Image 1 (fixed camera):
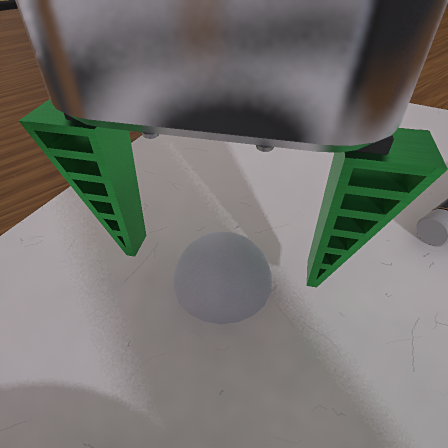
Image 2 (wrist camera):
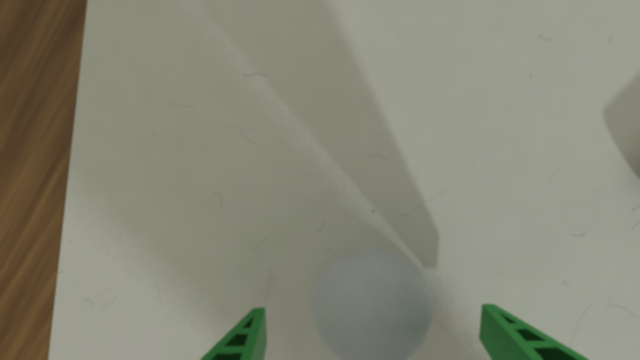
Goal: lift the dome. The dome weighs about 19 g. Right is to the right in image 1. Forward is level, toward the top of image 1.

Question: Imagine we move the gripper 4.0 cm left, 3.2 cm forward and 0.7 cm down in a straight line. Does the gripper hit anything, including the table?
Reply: Yes
